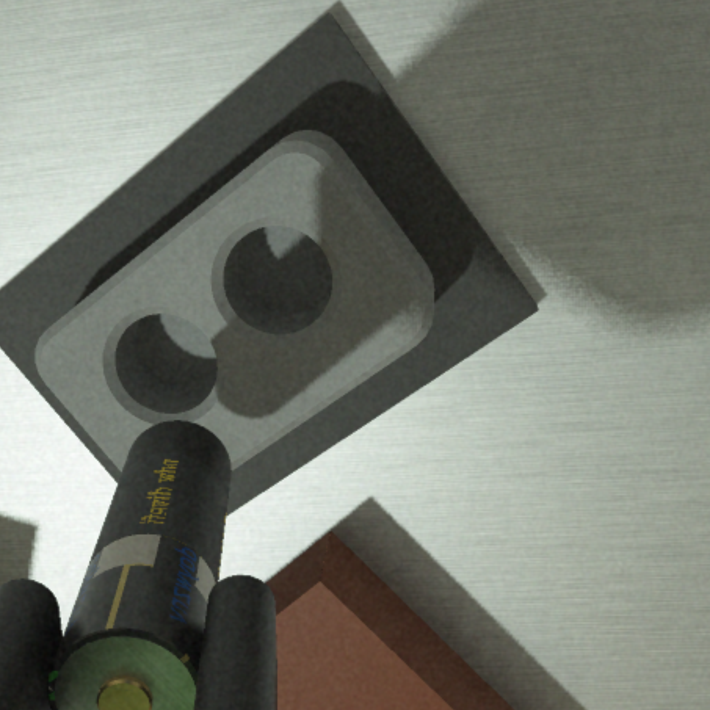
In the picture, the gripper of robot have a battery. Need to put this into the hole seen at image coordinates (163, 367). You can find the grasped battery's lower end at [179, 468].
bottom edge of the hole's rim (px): [165, 417]
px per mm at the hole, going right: 5.1
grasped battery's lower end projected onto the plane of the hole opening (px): [206, 421]

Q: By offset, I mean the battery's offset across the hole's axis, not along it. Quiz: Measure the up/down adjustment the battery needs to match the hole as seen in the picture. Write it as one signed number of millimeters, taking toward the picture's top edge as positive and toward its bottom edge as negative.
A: +10.5 mm

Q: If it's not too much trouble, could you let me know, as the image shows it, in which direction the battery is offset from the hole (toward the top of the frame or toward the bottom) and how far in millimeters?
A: Toward the bottom of the frame, 10.5 mm
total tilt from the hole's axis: 8 deg
